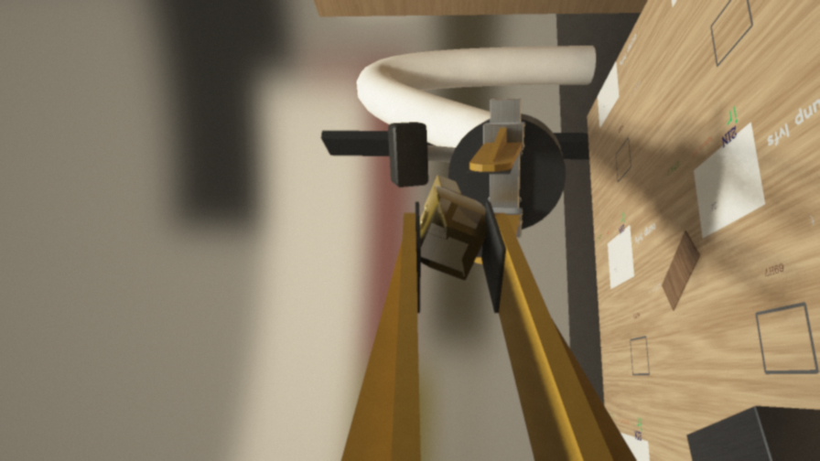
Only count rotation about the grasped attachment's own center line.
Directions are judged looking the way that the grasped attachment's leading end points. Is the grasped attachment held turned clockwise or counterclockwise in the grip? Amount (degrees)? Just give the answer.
Clockwise, 21.7°
